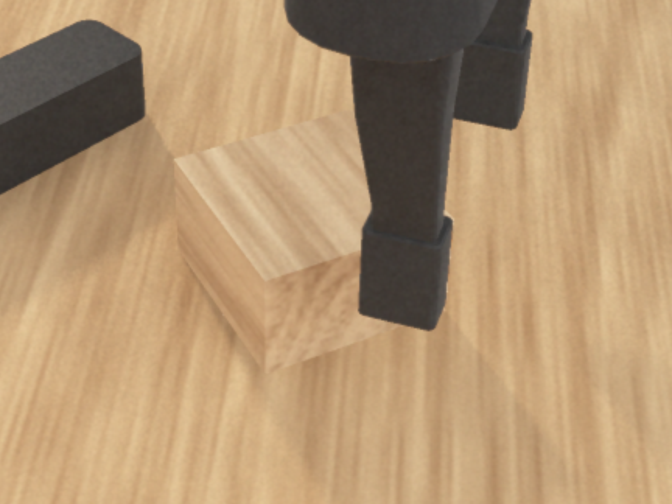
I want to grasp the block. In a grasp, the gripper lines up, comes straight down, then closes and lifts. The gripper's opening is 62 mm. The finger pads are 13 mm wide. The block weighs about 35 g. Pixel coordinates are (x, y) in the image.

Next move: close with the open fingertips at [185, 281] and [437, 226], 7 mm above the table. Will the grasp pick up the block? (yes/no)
yes
